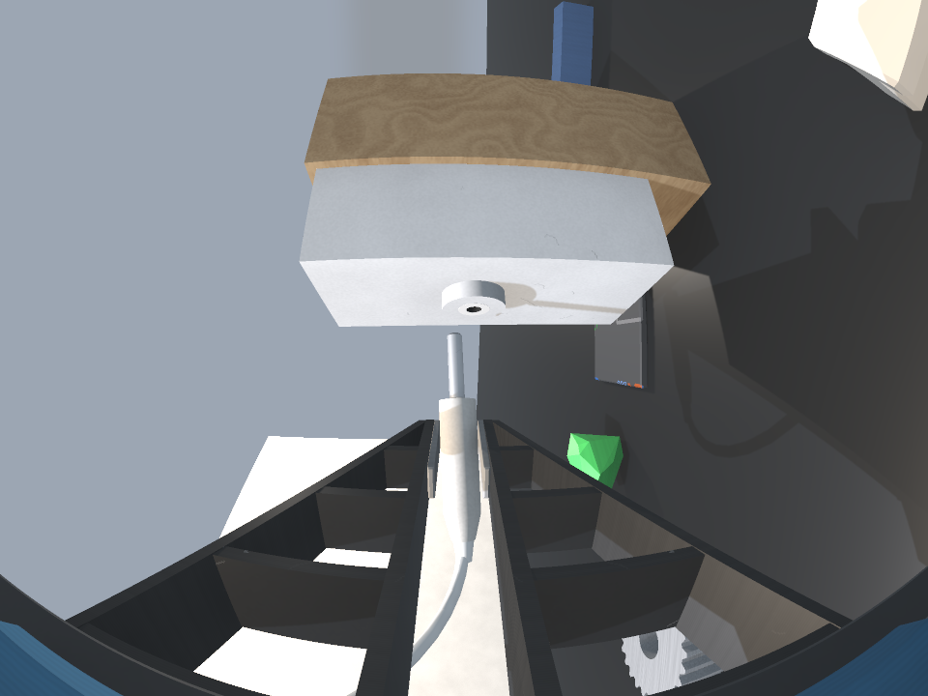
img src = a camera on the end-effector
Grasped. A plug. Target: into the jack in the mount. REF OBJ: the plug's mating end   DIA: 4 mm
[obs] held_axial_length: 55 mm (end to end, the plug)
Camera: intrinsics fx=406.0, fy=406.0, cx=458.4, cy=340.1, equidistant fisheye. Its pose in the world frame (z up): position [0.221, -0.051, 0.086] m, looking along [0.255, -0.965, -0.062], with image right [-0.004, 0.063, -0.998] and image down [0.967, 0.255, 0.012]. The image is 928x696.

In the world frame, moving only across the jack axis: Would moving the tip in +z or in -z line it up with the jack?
-z
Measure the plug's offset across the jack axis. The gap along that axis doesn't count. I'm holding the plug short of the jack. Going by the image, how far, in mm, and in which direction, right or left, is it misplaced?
5.5 mm, left
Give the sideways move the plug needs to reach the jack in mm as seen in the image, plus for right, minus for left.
+5.5 mm
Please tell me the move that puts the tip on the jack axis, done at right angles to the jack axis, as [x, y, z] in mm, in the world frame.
[-1.0, 1.5, -5.4]
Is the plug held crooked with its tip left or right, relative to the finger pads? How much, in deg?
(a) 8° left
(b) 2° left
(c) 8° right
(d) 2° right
b
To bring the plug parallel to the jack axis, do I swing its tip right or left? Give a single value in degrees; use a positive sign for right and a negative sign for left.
1
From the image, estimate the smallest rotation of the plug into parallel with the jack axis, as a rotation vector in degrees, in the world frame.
[0, -1, 3]
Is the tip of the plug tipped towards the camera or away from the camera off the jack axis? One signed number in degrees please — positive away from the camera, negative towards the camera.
-3
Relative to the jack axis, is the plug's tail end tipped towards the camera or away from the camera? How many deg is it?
away, 3°
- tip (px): [454, 333]
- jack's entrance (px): [473, 309]
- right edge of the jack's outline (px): [481, 309]
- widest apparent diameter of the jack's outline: 15 px
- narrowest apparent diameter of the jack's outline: 6 px
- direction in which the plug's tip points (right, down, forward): [-0.04, -0.96, 0.26]
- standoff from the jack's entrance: 6.4 mm
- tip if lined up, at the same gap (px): [474, 331]
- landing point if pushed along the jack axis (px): [453, 312]
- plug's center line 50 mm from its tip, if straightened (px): [460, 523]
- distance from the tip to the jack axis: 5.7 mm
